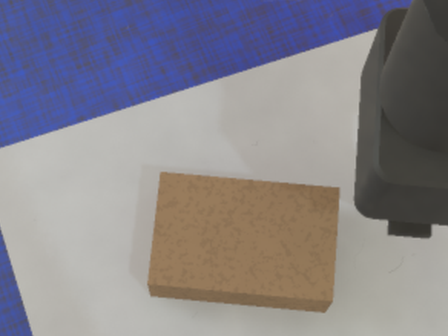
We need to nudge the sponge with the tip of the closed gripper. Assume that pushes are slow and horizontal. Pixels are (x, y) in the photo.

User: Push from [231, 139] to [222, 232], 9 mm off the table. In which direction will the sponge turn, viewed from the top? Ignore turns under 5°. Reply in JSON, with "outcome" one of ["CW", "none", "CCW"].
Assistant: {"outcome": "CCW"}
